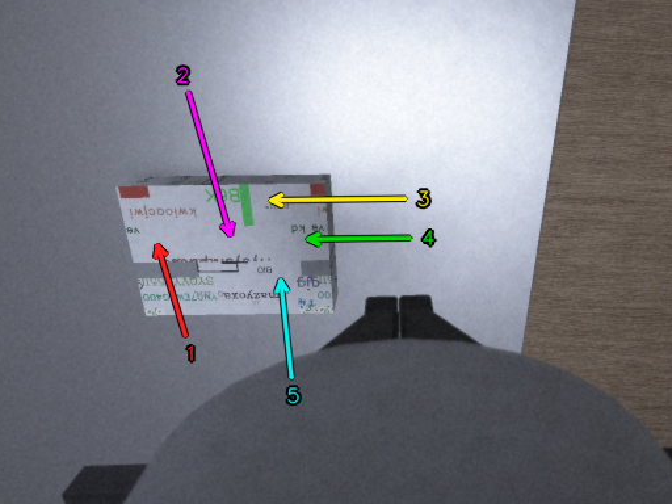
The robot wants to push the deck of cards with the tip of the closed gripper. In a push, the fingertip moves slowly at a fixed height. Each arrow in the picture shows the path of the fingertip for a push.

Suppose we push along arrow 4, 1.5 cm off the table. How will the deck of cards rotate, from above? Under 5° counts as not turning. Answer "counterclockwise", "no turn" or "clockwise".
no turn
